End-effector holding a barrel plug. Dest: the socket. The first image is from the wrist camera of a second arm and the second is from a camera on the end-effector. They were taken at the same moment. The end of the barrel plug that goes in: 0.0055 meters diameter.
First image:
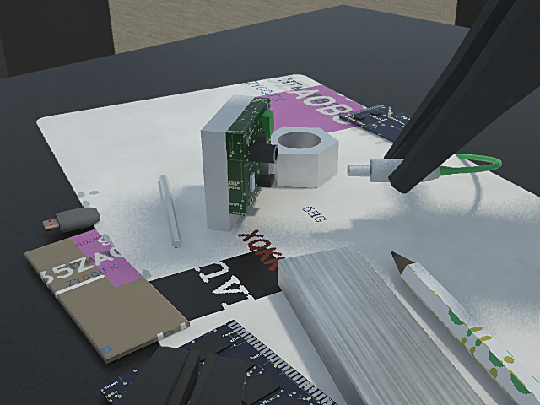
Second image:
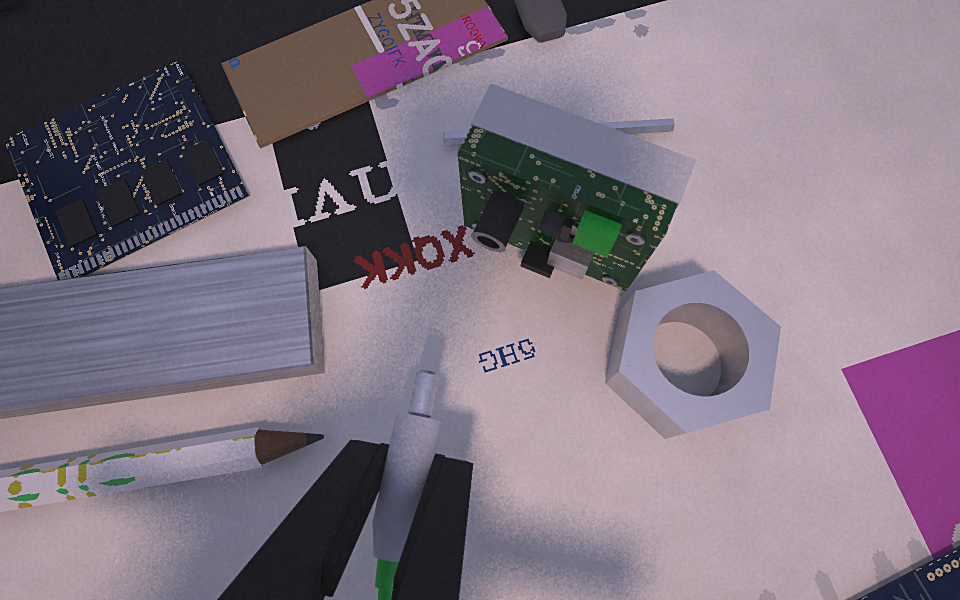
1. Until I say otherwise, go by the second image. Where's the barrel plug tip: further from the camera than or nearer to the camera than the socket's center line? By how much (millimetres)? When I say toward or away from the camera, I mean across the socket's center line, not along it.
5 mm further
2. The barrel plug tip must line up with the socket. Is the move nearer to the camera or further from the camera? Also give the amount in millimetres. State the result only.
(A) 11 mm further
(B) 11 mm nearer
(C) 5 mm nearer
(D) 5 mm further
C
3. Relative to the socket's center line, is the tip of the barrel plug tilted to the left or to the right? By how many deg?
13° left
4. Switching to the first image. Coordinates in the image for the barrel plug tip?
(347, 170)
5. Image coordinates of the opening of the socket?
(276, 154)
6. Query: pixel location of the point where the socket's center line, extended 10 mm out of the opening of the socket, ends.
(296, 156)
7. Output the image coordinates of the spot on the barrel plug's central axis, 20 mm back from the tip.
(390, 170)
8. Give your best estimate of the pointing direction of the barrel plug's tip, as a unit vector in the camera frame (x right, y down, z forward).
[-1.00, 0.00, 0.01]
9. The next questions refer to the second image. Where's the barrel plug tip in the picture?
(428, 371)
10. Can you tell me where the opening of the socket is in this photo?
(488, 242)
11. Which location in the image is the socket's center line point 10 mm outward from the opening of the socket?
(471, 277)
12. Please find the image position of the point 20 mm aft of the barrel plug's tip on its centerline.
(410, 456)
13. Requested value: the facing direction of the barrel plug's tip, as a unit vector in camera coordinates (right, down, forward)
[0.18, -0.95, 0.27]
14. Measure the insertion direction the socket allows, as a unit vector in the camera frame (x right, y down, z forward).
[0.40, -0.88, 0.26]
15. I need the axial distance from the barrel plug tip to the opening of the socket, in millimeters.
34
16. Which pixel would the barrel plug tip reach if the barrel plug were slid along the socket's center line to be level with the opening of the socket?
(486, 248)
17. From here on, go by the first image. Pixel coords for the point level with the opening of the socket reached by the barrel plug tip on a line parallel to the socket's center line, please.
(275, 164)
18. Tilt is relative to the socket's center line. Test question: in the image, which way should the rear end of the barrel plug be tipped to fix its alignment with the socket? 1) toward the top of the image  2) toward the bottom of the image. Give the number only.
2
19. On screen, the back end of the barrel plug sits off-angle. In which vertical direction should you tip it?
Down
